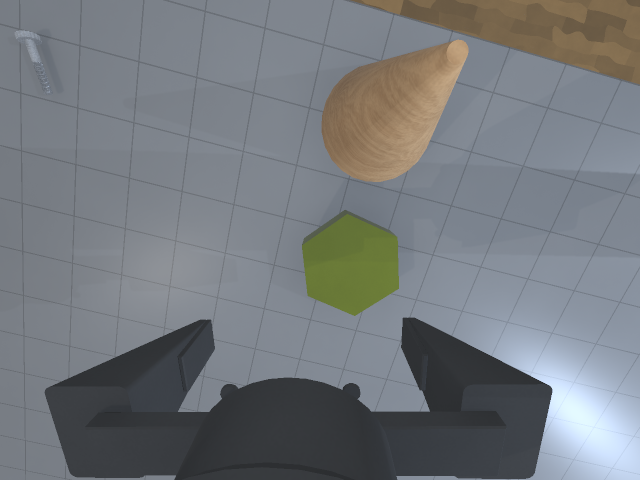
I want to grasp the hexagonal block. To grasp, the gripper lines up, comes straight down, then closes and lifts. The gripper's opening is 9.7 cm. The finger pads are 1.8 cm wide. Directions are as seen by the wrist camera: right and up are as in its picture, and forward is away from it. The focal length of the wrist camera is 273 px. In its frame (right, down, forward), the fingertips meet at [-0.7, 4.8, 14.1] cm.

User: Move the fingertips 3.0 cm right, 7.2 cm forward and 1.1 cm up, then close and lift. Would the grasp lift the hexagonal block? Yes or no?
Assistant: Yes

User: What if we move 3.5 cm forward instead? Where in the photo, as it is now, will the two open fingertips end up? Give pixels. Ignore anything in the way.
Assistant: [234, 315] and [385, 313]

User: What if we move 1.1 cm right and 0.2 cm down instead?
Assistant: [235, 337] and [423, 335]

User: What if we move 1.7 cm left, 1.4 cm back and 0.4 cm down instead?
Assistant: [164, 352] and [373, 350]

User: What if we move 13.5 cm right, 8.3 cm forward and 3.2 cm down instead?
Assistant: [416, 338] and [537, 337]
